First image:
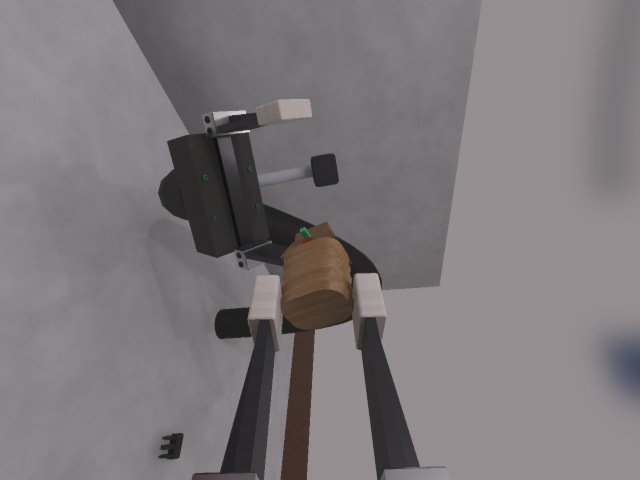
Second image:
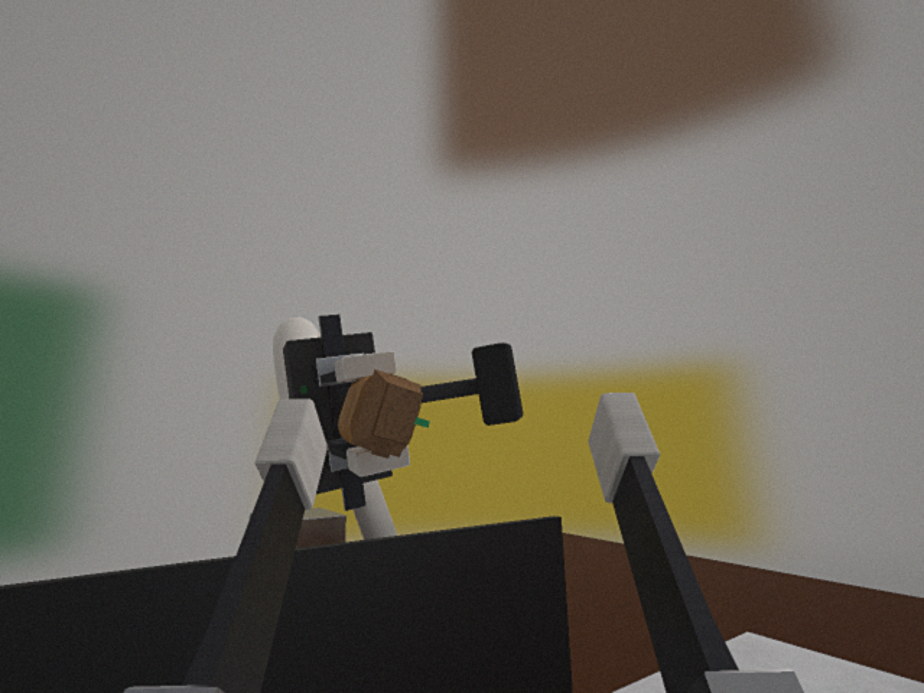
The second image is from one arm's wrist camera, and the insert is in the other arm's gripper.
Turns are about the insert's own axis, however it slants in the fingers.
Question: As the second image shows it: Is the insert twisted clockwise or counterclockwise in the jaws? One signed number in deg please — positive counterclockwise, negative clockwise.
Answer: -26

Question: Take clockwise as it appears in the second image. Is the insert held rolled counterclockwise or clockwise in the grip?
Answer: Clockwise
